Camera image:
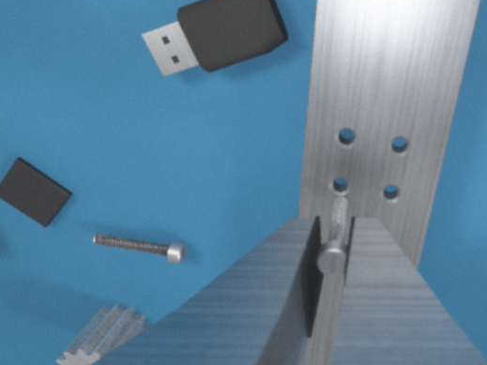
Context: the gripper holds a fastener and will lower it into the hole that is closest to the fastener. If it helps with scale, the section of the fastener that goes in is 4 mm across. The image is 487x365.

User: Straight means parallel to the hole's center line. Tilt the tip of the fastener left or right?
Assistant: Right
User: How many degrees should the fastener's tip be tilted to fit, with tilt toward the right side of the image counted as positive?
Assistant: 2.1°
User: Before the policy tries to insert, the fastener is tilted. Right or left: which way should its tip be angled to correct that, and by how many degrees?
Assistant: Right, 2.1 degrees
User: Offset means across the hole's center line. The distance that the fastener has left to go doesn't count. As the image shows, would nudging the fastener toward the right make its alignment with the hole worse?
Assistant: Yes
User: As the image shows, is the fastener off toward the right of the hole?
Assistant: Yes
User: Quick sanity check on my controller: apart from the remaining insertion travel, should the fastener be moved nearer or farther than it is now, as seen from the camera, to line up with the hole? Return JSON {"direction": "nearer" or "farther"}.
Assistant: {"direction": "nearer"}
